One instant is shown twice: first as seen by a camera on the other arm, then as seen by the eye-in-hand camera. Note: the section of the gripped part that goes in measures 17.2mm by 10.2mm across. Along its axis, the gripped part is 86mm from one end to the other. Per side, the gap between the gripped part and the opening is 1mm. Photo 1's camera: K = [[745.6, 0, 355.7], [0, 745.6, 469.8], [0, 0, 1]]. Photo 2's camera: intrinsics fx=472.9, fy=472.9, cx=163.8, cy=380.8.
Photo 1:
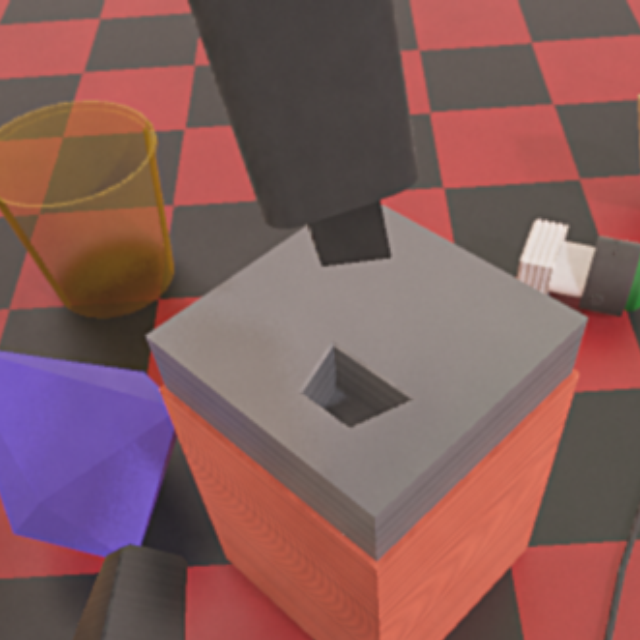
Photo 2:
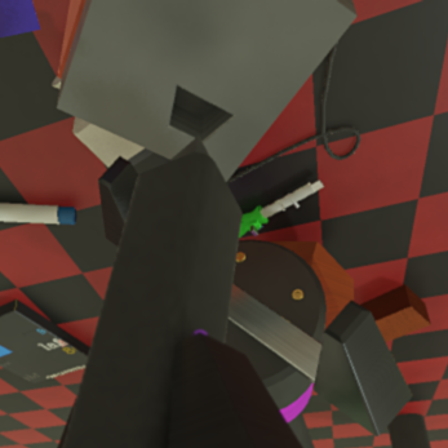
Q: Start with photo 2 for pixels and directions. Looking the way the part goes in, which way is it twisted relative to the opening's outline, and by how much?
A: Clockwise, 32°
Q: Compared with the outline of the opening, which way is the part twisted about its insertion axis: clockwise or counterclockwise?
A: It's twisted clockwise.
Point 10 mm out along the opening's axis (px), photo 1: (345, 350)
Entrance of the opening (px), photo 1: (348, 388)
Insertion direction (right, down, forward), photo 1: [0.04, 0.56, 0.83]
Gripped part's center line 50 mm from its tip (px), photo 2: (165, 321)
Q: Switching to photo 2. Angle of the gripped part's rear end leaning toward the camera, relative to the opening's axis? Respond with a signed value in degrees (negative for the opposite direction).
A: 1
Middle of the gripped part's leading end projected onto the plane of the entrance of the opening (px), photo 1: (354, 363)
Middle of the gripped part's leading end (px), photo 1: (346, 238)
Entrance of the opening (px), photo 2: (195, 118)
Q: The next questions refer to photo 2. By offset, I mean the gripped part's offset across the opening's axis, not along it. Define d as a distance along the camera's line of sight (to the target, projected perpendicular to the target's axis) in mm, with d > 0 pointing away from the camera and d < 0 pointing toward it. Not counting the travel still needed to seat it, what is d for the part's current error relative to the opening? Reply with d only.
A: -6
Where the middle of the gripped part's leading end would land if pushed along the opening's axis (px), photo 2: (194, 99)
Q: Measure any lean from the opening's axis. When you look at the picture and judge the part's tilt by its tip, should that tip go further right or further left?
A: The tip should go further left.
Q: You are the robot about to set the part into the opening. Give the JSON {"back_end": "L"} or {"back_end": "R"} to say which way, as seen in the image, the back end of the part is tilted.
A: {"back_end": "L"}
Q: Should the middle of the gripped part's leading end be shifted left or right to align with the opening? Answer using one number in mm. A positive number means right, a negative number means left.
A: 0
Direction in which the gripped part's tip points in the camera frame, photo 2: [0.17, -0.89, 0.43]
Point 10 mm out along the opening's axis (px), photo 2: (196, 140)
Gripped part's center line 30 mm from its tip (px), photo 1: (295, 34)
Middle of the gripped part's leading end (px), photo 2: (196, 167)
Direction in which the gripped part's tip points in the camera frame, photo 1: [0.20, 0.59, 0.78]
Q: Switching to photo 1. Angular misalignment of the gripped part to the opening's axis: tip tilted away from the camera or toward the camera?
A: Toward
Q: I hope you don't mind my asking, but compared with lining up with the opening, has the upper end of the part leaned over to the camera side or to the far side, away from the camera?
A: Far side
